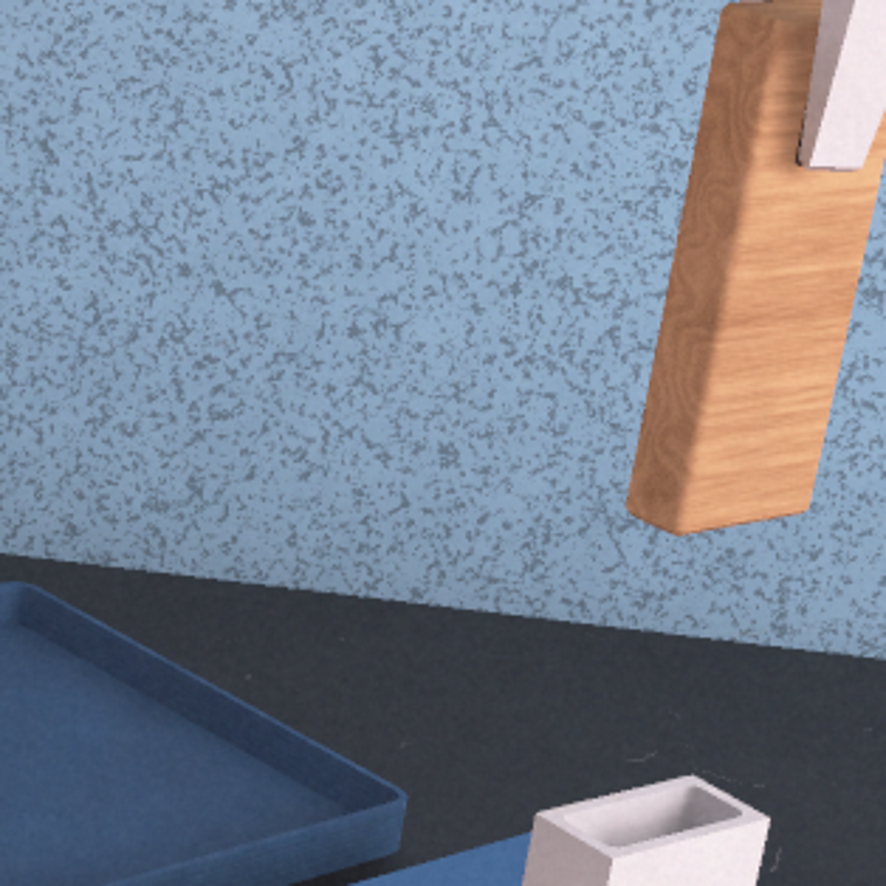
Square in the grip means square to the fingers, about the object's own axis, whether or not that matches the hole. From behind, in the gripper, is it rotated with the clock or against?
against

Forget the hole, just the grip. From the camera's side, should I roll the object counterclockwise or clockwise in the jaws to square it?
clockwise
